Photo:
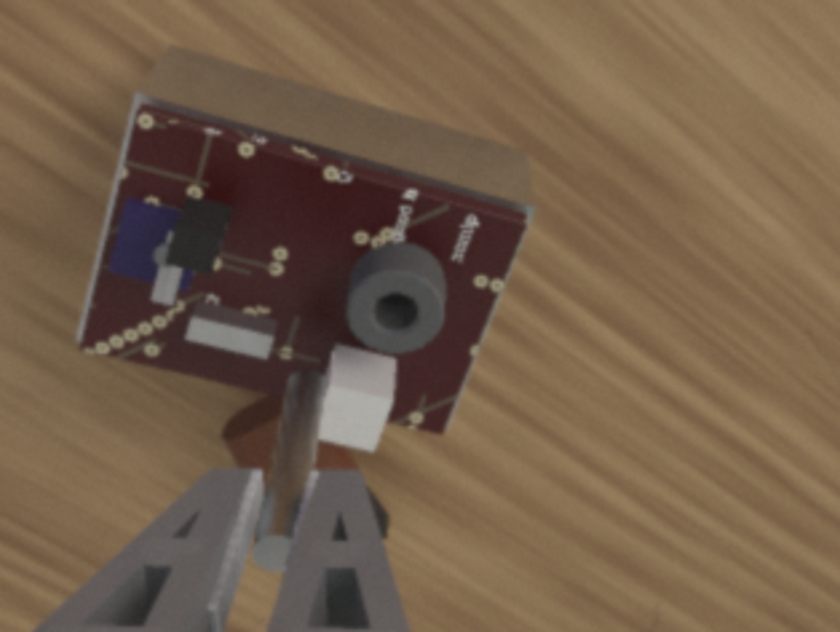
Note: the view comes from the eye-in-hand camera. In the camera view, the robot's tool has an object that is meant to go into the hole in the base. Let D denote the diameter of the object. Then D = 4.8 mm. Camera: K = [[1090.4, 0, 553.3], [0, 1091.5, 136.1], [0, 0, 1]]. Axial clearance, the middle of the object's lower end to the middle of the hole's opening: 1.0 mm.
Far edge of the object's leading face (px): (305,401)
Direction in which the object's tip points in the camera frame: [-0.10, -0.40, 0.91]
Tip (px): (307,385)
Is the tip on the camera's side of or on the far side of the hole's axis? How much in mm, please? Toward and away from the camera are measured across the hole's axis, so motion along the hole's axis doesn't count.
11 mm to the far side
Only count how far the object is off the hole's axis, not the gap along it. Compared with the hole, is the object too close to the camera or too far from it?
Too far
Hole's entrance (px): (395,314)
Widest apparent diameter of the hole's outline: 44 px
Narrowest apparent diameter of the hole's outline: 37 px
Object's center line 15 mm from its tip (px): (291,468)
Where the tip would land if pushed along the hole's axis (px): (308,380)
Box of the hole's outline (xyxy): [373, 295, 417, 332]
